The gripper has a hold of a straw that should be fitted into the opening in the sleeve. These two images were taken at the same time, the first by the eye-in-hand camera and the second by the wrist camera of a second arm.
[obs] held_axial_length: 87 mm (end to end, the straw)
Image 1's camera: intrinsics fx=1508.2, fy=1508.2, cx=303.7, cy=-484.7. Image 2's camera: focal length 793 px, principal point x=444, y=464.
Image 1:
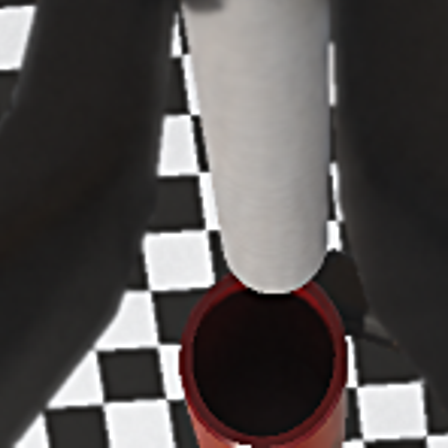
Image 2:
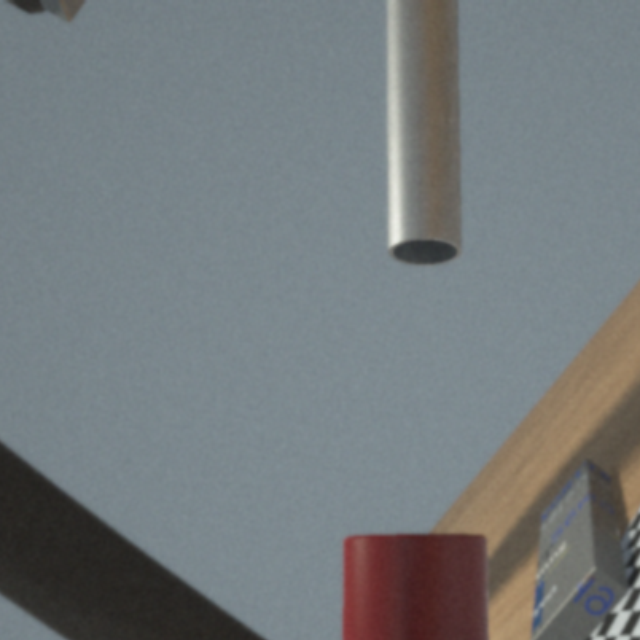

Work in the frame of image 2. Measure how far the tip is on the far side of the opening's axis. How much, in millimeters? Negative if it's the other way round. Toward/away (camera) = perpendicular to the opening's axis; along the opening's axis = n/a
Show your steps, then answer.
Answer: Image 2: tip at x=425, y=252, opening at x=415, y=535
Image 1: tip at x=275, y=235, opening at x=263, y=354
Let g be the gap along the axis, d the offset away from image 2's camera, and s the offset to the right in image 2
s ≈ 1.4 mm
In image 2 it looks 32.1 mm out along the axis: 1.0 g - 0.03 d = 32.1
In image 1 it looks 2.0 mm across the axis (right is positive): -0.96 d + 0.29 s = 2.0
Solving: g = 32.1 mm, d = -1.7 mm
Answer: -1.7

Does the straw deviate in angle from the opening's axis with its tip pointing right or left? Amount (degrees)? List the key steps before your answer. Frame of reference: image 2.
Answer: Tip at x=425, y=252
20 mm back along its center line: x=423, y=88
If it were straight, that would be at x=423, y=88
The difference has a component of 0.0 px left
At about 8.56 px/mm, that's 0.0 / 8.56 = 0.0 mm
Its tail end leans asin(0.0 / 20) = 0° that way
Answer: 0°
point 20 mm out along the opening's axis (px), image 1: x=256, y=294
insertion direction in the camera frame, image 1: [0.01, 0.67, 0.75]
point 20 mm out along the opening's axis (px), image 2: x=414, y=359
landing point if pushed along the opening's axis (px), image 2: x=427, y=535
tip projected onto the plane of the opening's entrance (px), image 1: x=283, y=341

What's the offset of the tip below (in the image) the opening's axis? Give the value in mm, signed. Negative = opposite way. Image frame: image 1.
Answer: -1.1

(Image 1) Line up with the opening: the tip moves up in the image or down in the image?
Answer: down
